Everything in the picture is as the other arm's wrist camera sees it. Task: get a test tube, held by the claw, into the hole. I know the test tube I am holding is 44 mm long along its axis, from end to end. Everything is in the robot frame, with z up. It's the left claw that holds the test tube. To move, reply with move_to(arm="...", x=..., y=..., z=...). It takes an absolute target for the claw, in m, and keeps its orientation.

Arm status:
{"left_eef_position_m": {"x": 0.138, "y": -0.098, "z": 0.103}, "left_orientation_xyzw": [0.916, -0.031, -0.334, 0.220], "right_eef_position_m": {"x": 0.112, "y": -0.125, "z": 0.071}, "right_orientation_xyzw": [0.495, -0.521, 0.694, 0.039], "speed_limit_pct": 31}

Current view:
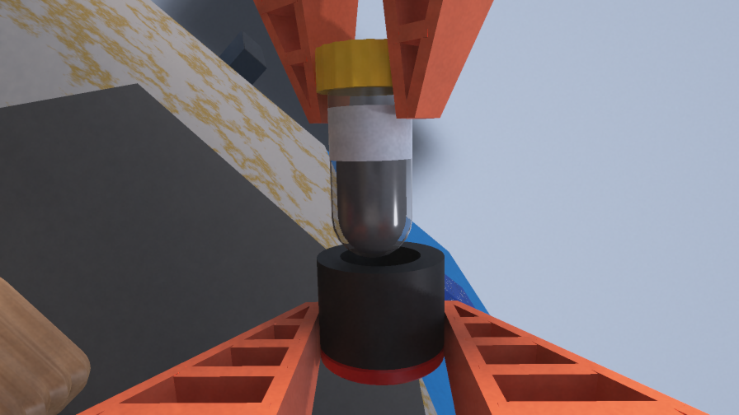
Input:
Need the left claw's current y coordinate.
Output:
-0.098

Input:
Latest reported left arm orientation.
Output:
[0.916, -0.031, -0.334, 0.220]

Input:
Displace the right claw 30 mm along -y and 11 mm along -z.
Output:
move_to(arm="right", x=0.112, y=-0.155, z=0.060)
